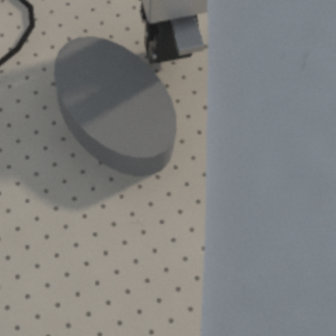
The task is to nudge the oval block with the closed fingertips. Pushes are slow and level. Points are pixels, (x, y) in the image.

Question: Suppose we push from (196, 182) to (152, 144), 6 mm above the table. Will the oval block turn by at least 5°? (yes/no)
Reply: no
